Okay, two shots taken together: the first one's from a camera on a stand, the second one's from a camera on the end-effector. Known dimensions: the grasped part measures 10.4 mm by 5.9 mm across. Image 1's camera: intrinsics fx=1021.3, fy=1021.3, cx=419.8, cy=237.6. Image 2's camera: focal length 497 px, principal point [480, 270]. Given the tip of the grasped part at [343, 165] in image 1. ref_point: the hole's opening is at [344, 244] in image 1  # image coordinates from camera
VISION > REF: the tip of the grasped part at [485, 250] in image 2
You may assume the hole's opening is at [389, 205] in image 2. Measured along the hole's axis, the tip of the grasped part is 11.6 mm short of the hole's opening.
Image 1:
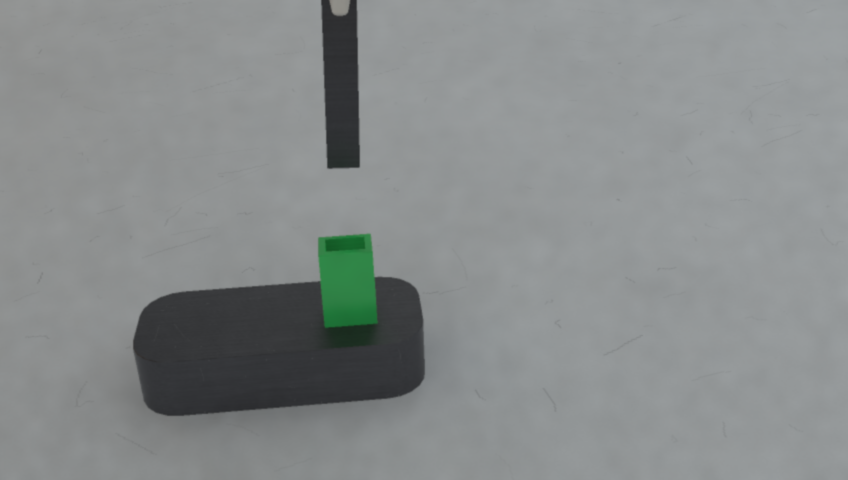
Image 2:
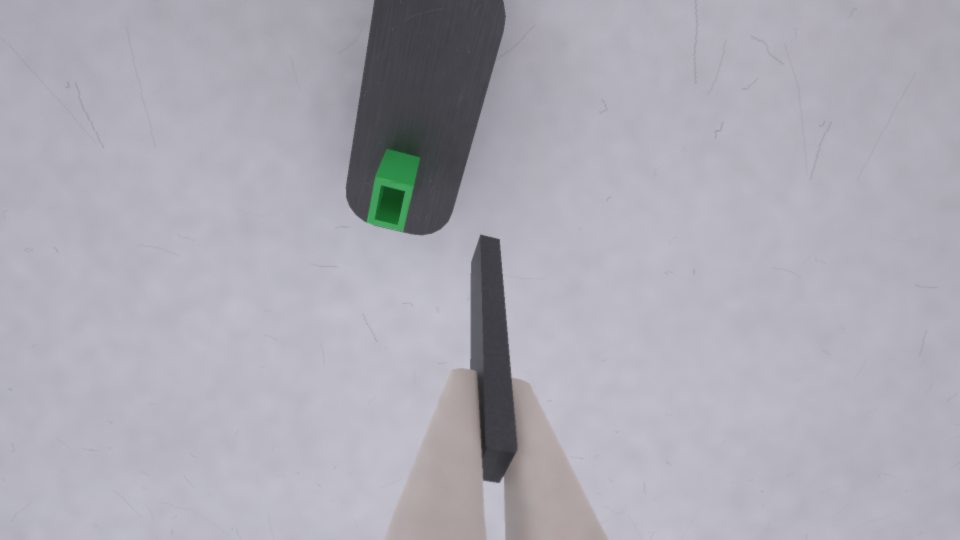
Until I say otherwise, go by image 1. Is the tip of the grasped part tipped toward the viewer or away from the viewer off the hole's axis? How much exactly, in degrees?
0 deg

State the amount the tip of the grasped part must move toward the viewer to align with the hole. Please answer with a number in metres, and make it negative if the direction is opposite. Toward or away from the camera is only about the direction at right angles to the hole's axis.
0.030

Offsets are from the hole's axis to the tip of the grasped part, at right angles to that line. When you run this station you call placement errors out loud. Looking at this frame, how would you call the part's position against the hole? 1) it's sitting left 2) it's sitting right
2

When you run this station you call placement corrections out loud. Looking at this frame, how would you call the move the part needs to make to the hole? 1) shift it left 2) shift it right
1

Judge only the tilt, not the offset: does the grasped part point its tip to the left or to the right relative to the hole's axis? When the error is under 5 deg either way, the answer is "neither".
neither

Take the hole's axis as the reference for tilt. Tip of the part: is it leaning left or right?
Left.
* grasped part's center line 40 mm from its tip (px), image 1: [340, 43]
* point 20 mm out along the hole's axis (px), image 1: [340, 183]
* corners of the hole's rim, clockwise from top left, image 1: [324, 239], [364, 236], [365, 248], [325, 251]
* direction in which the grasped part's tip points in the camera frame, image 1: [-0.01, 0.87, 0.49]
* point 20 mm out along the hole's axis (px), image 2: [380, 236]
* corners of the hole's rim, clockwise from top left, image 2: [380, 185], [405, 191], [397, 225], [374, 219]
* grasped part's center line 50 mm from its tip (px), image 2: [489, 375]
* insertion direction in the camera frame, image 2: [-0.02, -0.54, 0.84]
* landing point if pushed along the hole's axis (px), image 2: [483, 231]
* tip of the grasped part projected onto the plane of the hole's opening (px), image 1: [345, 197]

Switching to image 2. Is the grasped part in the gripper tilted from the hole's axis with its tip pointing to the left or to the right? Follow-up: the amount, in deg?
0 deg
